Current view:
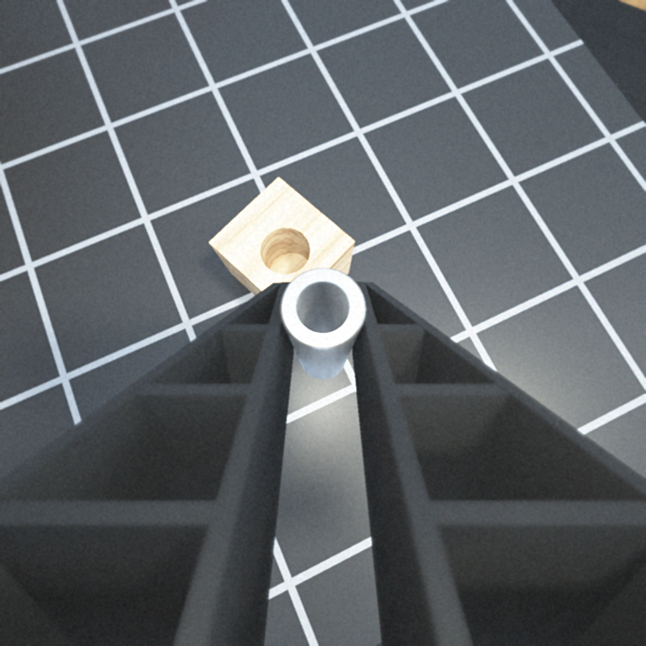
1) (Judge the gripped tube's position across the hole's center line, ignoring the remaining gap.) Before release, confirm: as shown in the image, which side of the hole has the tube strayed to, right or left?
Right
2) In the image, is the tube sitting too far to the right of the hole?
Yes
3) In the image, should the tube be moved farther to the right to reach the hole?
No
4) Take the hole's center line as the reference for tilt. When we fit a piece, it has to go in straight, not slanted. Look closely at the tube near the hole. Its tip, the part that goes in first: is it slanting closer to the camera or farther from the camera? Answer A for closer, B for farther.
A
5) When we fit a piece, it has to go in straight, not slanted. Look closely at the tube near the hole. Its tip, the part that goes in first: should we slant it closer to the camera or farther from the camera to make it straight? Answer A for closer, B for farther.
B
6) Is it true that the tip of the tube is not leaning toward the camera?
No
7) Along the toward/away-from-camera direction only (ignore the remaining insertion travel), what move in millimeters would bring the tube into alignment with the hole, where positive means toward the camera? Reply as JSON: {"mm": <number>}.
{"mm": -37.3}
